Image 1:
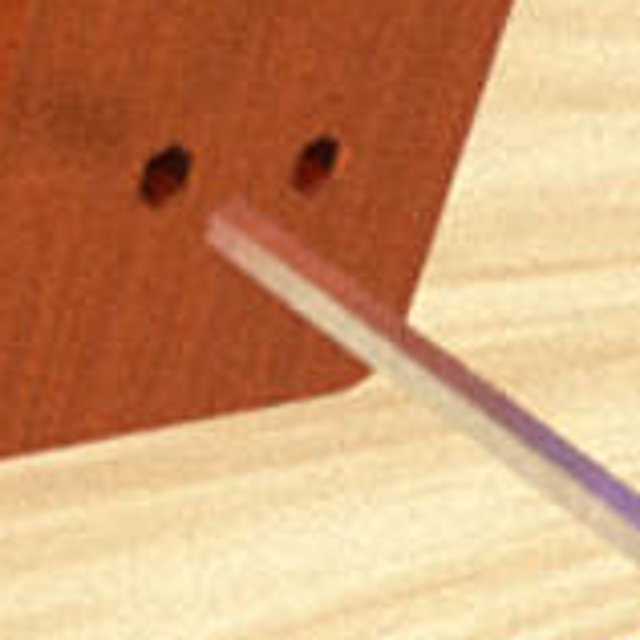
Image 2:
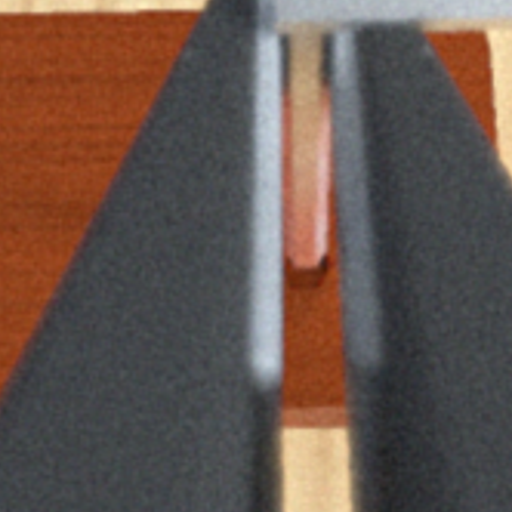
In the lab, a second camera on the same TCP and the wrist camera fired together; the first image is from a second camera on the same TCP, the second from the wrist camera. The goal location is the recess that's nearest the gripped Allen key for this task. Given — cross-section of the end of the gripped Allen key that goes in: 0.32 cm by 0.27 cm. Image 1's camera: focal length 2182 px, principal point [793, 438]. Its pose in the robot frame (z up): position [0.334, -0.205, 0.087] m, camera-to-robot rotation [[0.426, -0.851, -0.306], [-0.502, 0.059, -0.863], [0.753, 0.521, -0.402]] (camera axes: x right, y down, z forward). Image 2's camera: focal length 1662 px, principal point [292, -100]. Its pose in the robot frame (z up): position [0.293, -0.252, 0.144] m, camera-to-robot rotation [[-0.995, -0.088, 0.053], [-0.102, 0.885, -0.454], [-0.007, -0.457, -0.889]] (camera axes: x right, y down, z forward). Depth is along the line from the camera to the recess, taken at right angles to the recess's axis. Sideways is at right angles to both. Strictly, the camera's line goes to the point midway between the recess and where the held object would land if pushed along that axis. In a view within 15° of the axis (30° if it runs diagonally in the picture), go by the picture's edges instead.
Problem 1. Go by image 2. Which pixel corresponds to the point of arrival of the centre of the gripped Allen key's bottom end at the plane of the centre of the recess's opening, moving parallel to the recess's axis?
[305, 266]
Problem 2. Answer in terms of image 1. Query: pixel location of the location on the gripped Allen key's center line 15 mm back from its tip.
[427, 371]
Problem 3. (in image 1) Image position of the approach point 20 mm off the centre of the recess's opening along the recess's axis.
[431, 372]
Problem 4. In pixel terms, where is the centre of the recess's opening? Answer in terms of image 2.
[305, 263]
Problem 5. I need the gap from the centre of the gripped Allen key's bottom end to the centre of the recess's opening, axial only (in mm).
4.9
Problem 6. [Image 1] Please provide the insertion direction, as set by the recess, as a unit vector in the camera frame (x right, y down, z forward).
[-0.75, -0.52, 0.40]
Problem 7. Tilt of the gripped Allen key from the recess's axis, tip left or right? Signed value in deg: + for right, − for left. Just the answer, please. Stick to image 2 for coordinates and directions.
0.0
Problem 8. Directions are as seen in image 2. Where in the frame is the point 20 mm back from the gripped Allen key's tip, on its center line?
[305, 171]
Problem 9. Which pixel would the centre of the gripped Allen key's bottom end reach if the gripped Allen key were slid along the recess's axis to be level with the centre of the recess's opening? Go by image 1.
[166, 176]
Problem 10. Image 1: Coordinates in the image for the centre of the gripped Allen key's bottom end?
[227, 222]
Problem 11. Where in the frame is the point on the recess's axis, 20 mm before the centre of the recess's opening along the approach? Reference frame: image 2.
[305, 189]
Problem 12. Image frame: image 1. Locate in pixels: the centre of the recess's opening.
[170, 176]
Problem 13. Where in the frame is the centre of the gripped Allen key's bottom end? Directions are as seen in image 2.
[305, 250]
